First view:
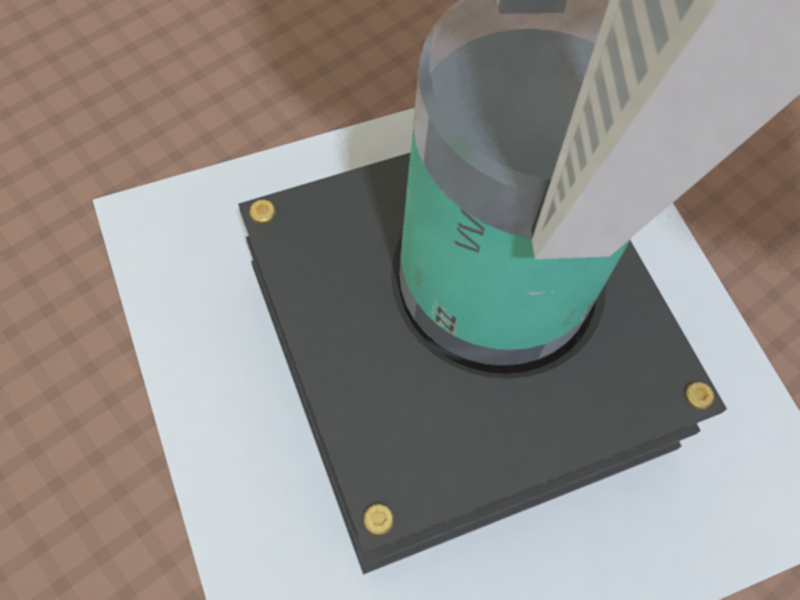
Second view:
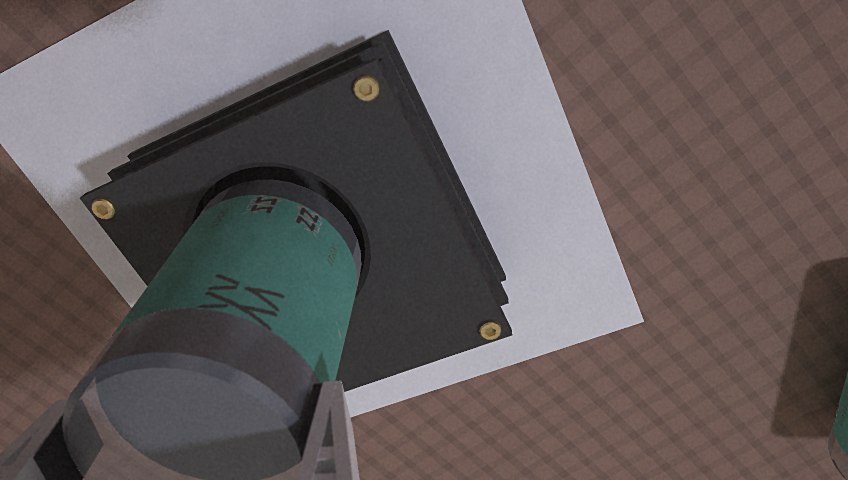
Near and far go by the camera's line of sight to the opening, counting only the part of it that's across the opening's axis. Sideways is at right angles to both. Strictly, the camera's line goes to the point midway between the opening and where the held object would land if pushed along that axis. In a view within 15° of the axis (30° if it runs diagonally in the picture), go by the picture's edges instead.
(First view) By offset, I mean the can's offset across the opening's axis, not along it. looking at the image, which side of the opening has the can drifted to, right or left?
left
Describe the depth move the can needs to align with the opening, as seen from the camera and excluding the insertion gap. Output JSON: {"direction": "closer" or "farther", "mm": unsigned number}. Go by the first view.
{"direction": "farther", "mm": 1}
